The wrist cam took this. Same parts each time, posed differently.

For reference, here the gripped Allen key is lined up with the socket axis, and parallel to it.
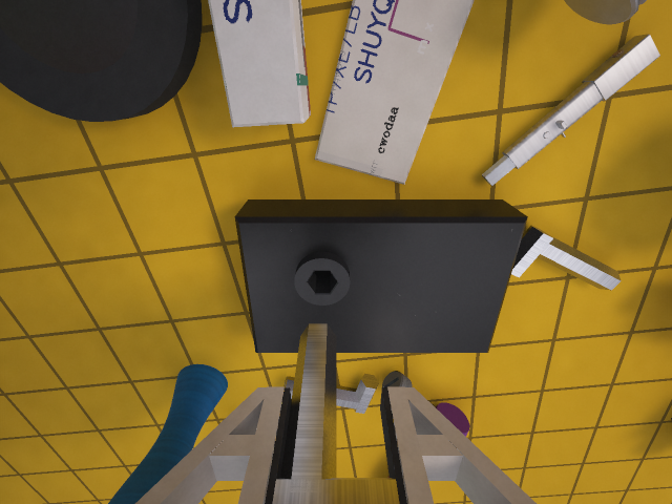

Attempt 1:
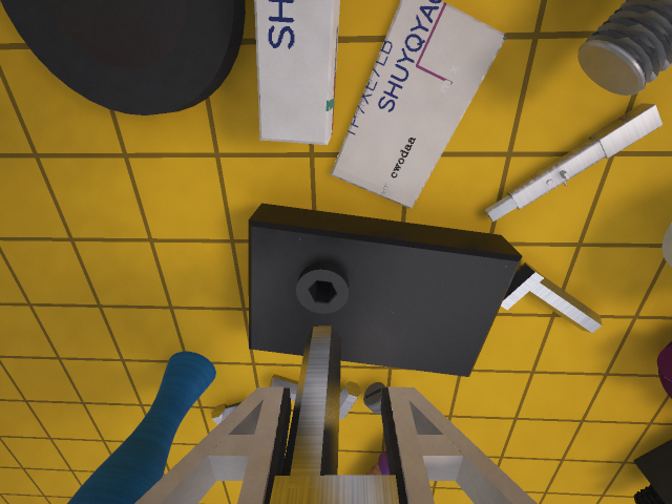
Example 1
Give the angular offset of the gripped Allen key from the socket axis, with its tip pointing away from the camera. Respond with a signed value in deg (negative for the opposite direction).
2.3

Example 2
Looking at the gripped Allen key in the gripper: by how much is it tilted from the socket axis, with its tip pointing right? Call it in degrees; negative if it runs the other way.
-0.5

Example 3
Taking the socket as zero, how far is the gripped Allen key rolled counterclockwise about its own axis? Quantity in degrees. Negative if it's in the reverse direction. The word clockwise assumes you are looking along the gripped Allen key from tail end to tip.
11.0
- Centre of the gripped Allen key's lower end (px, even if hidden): (323, 337)
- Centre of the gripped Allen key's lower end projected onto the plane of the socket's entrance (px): (330, 280)
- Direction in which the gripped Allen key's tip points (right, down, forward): [0.04, -0.42, 0.91]
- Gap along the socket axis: 24.1 mm
